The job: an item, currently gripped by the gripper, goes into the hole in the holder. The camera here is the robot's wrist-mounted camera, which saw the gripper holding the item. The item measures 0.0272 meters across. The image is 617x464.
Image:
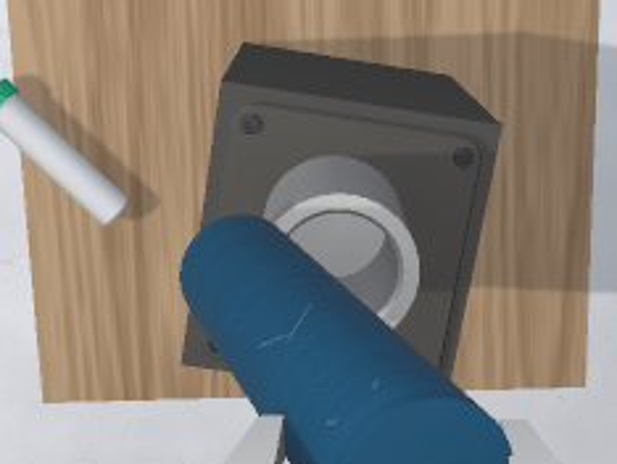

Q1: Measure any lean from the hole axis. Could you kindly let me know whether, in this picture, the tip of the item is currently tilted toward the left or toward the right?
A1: The tip is tilted toward the left.

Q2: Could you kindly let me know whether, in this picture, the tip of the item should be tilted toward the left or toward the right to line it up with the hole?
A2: The tip should be tilted toward the right.

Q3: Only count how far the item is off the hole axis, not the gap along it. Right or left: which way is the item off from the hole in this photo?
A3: It's off to the left.

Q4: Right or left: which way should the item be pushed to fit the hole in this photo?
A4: It should be pushed to the right.

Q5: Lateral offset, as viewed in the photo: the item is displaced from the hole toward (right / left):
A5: Left
